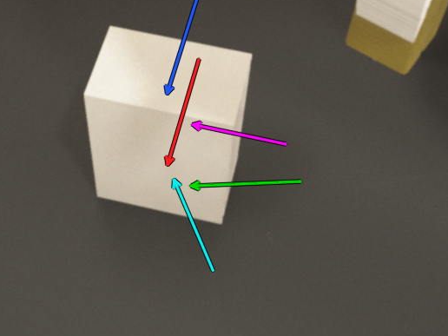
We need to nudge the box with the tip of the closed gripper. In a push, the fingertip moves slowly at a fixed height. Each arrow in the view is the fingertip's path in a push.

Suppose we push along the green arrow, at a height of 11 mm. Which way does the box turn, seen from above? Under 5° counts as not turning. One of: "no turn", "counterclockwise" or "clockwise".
clockwise

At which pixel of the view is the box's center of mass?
(168, 130)

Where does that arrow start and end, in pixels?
From (300, 181) to (191, 185)
